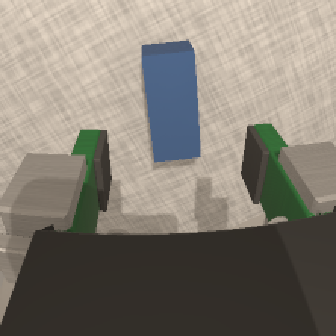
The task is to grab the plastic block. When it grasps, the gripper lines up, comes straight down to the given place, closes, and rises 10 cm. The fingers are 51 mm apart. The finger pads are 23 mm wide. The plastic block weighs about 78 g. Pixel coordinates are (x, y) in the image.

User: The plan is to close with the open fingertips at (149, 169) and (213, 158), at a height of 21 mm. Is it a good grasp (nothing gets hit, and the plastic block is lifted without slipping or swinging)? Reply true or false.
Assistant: false
